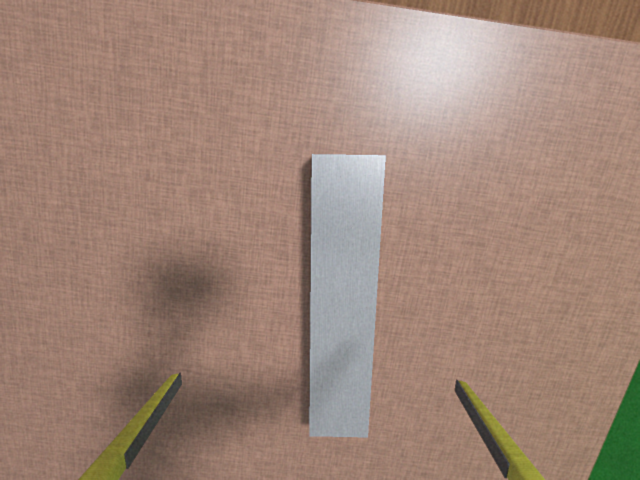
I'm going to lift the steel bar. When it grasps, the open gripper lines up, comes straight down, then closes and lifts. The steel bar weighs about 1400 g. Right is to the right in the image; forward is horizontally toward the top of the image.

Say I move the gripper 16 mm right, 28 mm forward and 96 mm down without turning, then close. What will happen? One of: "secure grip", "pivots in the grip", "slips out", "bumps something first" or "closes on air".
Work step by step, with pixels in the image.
Open fingertips: [265, 243] and [424, 247]
Their height above the table: 12 mm
Way in: clear.
The fingers overlap it by 9 mm from their tips.
Width at the pads: 42 mm
Once gripped, the pads press on it head-on.
Weight: about 1400 g
Center of mass: [342, 304], 43 mm horizontally from the middle of where it's gripped
That's more twist than the pads can resist.
Answer: pivots in the grip
